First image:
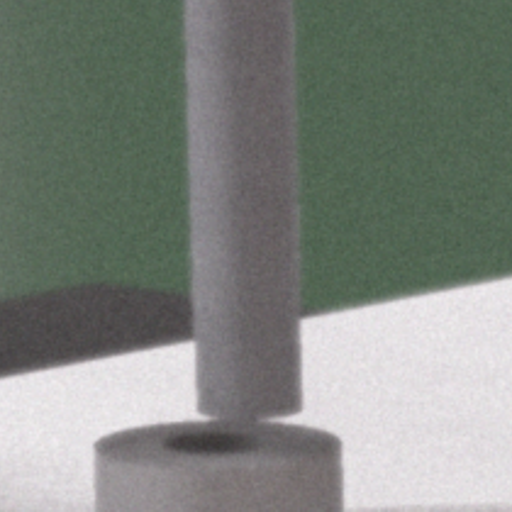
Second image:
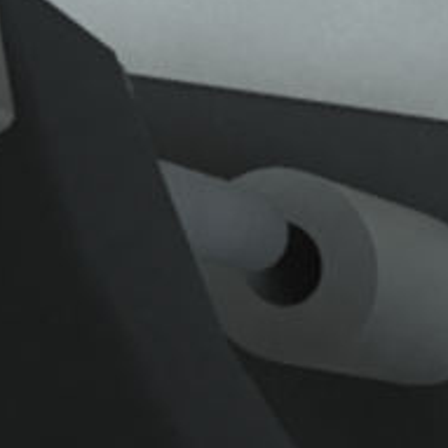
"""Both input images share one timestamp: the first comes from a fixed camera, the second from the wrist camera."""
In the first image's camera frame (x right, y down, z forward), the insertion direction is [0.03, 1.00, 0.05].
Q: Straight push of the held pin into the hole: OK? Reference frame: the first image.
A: No. Shift the held pin 2.3 mm to the left and 1.9 mm away from the viewer. Then guide it straight in.
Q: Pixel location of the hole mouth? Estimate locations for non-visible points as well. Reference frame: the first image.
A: (217, 443)
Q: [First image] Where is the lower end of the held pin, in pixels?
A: (249, 409)
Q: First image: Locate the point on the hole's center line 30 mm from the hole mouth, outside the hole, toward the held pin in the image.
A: (205, 7)
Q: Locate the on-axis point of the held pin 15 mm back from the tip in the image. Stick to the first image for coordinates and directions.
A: (243, 190)
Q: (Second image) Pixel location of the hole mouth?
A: (280, 262)
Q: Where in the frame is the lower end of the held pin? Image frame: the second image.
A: (248, 230)
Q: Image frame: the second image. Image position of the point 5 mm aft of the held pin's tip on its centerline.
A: (220, 222)
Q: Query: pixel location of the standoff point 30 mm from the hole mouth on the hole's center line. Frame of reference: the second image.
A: (95, 214)
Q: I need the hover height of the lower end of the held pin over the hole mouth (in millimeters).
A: 2.7 mm
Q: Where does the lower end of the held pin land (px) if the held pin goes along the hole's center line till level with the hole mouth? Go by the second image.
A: (262, 234)
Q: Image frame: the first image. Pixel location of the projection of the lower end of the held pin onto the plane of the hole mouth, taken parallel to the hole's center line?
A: (250, 448)
